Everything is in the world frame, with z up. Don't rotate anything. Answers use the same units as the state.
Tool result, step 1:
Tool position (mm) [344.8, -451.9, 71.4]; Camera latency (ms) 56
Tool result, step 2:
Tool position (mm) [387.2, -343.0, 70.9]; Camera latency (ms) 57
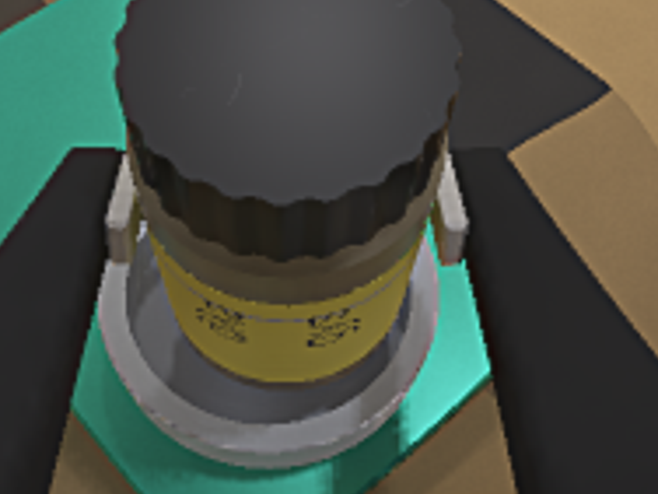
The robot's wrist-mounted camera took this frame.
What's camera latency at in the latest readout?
57 ms

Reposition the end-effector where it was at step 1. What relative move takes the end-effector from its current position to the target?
[-42.4, -108.9, 0.5]
